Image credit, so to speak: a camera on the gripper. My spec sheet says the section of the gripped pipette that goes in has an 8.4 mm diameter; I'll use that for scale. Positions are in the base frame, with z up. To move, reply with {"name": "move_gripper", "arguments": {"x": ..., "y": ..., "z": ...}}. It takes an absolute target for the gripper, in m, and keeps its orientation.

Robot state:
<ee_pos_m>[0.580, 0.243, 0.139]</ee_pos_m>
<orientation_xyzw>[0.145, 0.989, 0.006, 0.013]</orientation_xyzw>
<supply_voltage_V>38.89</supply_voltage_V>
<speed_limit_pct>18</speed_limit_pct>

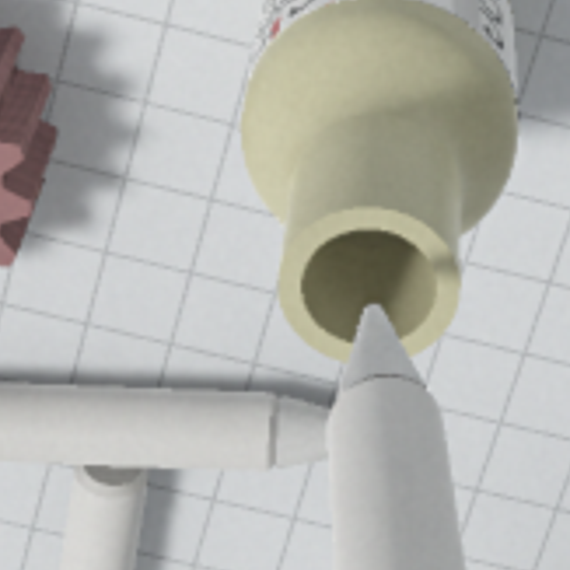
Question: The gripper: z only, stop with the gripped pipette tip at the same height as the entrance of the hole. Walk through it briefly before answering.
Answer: Now at [0.580, 0.243, 0.139]
Move by [0.000, 0.000, -0.007]
x: 0.580 + 0.000 = 0.580
y: 0.243 + 0.000 = 0.243
z: 0.139 - 0.007 = 0.132
Answer: {"name": "move_gripper", "arguments": {"x": 0.580, "y": 0.243, "z": 0.132}}

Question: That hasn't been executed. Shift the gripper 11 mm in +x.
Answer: {"name": "move_gripper", "arguments": {"x": 0.591, "y": 0.243, "z": 0.139}}
